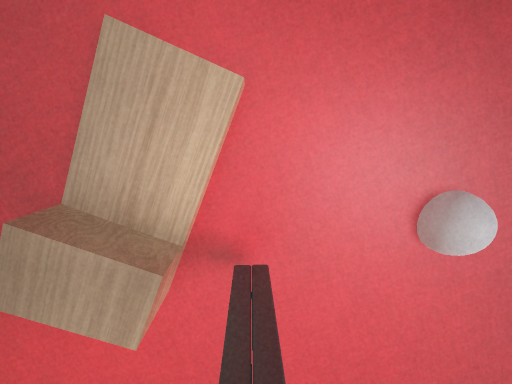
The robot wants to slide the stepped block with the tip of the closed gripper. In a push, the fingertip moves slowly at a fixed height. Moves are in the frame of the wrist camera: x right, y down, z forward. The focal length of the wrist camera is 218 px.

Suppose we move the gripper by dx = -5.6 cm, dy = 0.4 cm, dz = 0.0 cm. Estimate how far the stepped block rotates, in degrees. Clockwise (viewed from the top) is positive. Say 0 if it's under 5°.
19

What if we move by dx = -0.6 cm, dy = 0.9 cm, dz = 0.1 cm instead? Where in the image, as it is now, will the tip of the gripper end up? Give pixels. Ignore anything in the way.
[238, 292]
